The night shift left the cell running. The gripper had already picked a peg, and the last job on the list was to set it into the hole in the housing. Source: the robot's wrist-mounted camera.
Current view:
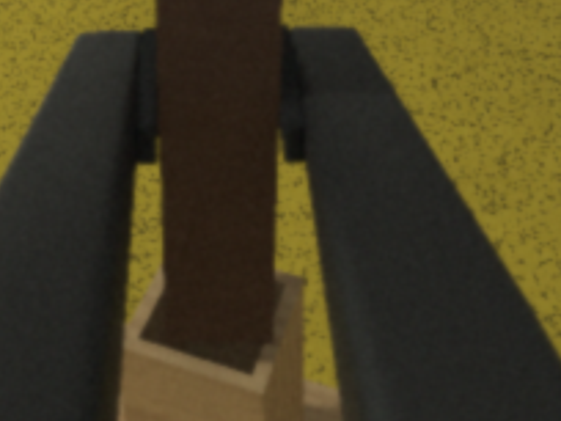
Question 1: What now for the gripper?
Twist the peg 20 degrees clockwise, as seen from its back end. Then slide it straight in.

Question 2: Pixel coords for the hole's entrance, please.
(213, 310)

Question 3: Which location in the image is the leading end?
(217, 301)

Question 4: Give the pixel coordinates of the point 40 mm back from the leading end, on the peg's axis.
(217, 9)

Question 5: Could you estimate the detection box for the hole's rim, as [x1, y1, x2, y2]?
[137, 254, 286, 375]

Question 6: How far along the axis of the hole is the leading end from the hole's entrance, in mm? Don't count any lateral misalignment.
1.6 mm

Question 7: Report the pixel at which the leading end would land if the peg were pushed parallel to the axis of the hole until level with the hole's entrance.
(218, 311)

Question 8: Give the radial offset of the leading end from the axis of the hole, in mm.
0.5 mm
